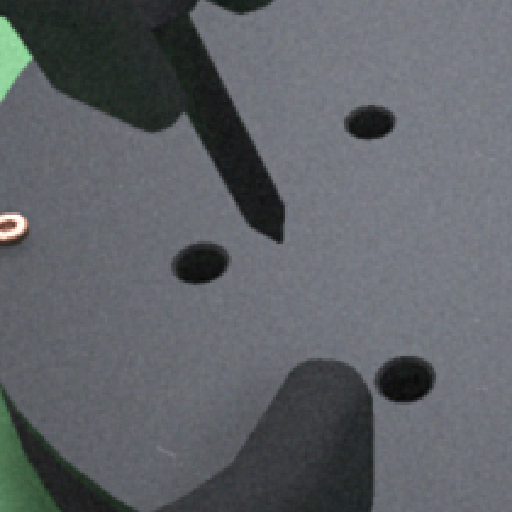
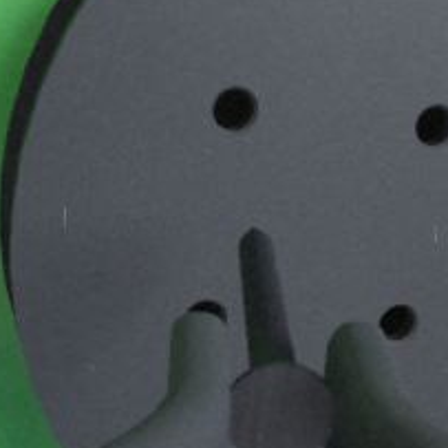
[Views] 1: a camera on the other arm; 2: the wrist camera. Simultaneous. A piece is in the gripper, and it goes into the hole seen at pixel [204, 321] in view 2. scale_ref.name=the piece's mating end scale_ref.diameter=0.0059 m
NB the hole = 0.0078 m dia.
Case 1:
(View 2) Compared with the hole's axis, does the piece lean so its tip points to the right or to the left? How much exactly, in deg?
Right, 15.9 deg

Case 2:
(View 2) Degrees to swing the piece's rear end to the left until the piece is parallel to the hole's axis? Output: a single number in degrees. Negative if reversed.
-15.9

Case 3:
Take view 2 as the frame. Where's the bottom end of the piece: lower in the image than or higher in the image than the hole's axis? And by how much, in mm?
Higher, 23.2 mm

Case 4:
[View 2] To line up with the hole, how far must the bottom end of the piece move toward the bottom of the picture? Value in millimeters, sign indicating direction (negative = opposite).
23.2

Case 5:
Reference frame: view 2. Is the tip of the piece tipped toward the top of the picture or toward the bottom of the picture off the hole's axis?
Up

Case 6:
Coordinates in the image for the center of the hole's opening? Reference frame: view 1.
(405, 379)

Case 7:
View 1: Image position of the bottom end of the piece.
(280, 241)

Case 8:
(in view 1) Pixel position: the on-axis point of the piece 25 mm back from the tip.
(233, 153)

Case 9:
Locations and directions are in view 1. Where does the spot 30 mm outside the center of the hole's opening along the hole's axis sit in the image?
(391, 242)

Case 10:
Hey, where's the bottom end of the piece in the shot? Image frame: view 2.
(253, 229)

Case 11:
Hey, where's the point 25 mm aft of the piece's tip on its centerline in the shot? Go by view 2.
(261, 287)

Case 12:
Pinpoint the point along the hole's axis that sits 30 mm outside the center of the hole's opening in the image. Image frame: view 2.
(255, 393)

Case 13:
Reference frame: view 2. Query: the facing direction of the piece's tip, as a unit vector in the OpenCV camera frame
[0.02, -0.30, 0.95]

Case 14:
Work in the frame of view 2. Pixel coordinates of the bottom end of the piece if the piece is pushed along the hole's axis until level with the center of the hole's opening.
(228, 204)

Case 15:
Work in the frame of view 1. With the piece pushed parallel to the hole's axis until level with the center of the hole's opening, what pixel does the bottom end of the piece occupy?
(291, 306)
